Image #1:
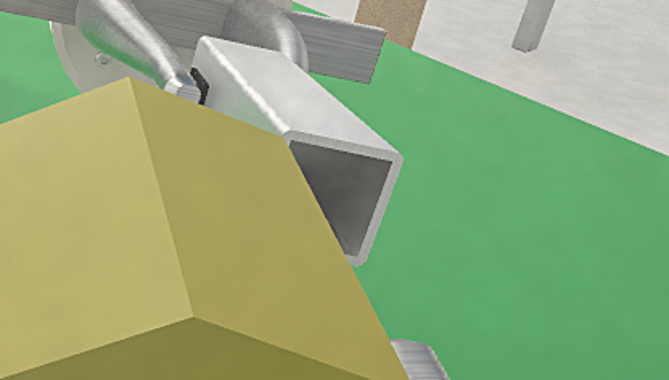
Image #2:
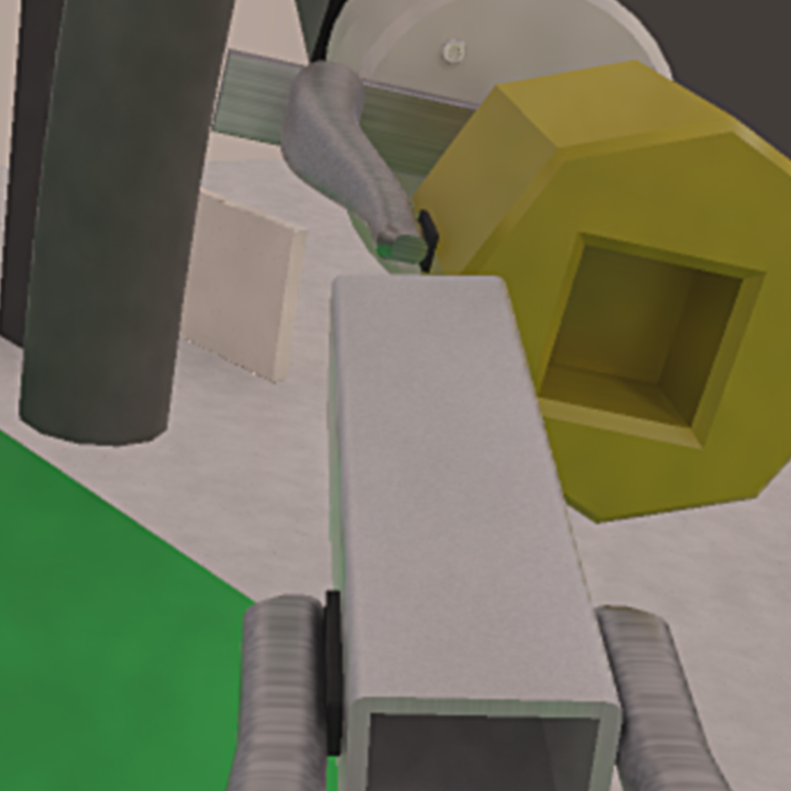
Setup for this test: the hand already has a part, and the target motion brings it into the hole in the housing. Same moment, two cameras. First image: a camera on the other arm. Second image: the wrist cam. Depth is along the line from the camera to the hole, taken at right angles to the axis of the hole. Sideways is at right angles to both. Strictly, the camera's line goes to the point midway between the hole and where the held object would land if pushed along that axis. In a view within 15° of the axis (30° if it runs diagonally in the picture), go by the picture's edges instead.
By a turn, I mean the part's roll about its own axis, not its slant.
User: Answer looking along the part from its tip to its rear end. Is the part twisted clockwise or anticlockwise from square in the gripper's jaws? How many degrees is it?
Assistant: Clockwise, 1 degree
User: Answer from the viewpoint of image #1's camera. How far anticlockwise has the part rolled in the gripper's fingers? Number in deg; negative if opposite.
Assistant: -1
